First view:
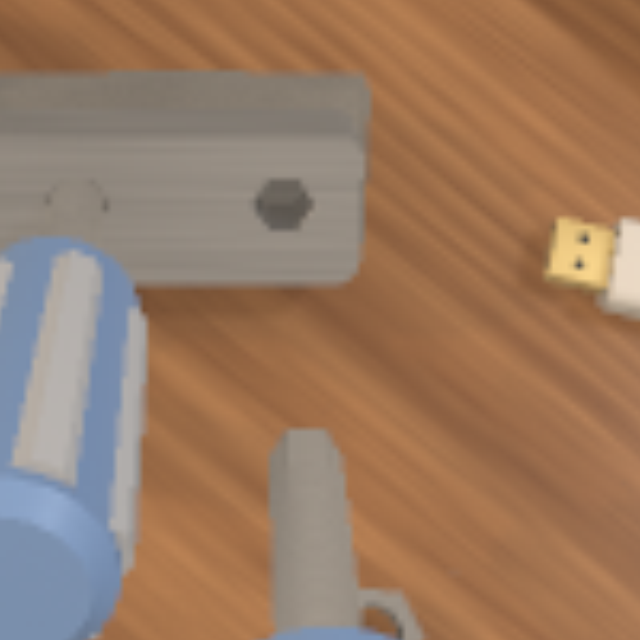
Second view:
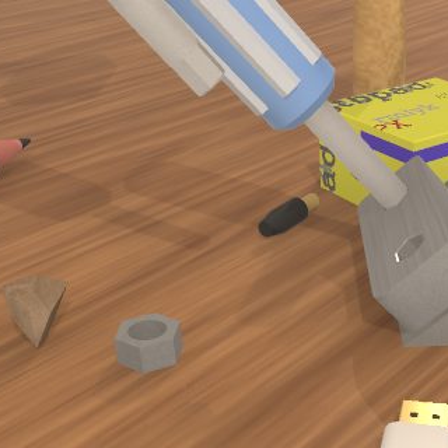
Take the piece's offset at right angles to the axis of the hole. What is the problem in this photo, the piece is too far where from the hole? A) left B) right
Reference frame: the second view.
A
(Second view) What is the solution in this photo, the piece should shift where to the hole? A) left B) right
B
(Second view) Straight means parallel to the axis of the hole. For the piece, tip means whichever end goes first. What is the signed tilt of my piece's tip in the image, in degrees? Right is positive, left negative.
-1.8°
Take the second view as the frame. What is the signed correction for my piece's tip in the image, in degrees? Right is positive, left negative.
1.8°
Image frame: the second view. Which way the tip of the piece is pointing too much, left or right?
It points too much to the left.
